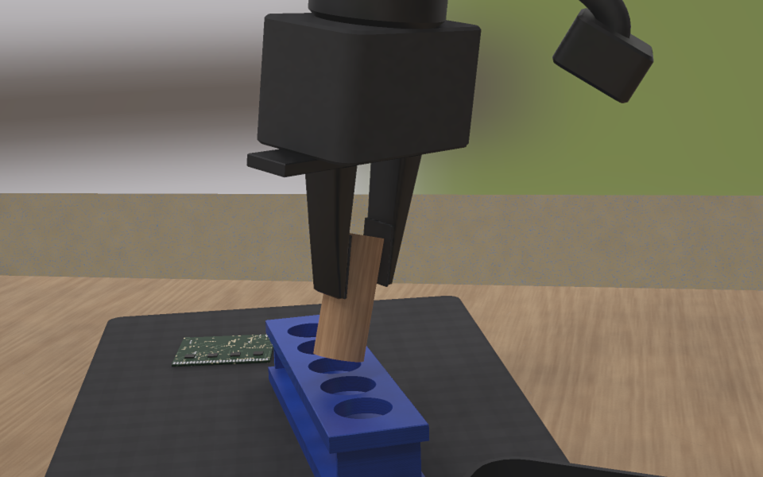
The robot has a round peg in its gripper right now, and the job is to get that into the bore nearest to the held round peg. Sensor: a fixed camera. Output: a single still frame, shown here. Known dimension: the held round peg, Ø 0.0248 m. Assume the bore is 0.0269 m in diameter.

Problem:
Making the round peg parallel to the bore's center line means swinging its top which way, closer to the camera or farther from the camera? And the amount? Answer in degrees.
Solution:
closer, 12 degrees
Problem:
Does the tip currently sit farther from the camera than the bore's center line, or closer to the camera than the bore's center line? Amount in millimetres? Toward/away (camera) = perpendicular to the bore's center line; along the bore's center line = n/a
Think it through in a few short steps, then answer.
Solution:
Tip at [338, 357], bore at [348, 385]
Gap along the axis ≈ 11.2 mm
Pushed straight in, it lands at [339, 379]
Its miss has a component of 6.8 px farther from the camera
Scale that way ≈ 0.7 px/mm
Offset = 6.8 / 0.7 = 9.7 mm
=> farther, 9.7 mm
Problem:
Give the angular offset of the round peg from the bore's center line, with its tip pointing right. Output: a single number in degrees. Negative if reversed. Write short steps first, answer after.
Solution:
Tip at [338, 357]
50 mm back along its center line: [355, 255]
If it were straight, that would be at [333, 256]
The difference has a component of 21.7 px right
At about 2.08 px/mm, that's 21.7 / 2.08 = 10.4 mm
Its top leans asin(10.4 / 50) = 12° that way, so its tip points left
=> -12
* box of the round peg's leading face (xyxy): [313, 352, 363, 362]
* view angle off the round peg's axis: 84 degrees
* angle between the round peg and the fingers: 17 degrees
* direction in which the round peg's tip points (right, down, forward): [-0.16, 0.99, 0.00]
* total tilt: 17 degrees
